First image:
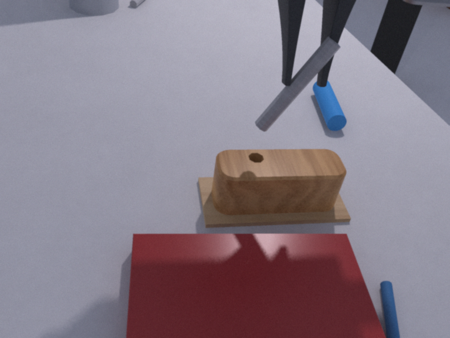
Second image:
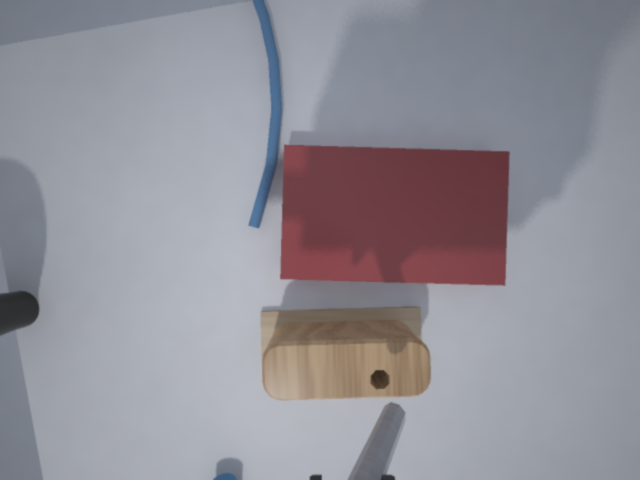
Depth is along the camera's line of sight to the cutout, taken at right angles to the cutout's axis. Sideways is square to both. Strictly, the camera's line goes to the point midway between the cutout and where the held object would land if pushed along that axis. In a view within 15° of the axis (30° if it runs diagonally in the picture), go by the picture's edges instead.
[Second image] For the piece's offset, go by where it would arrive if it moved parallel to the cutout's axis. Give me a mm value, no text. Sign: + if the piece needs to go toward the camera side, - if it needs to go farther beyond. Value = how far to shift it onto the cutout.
2
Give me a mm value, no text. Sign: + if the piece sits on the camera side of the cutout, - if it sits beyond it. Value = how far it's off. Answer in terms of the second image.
-2
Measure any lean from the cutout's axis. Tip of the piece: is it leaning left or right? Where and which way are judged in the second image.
Right.
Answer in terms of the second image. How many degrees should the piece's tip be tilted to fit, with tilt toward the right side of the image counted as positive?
-28°
